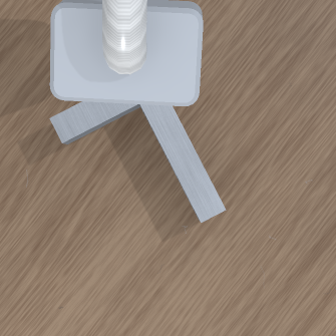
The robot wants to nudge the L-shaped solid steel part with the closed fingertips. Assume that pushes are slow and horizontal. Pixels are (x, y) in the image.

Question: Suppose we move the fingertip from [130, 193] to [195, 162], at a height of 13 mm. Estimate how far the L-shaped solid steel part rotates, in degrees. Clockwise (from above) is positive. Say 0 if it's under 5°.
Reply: -26
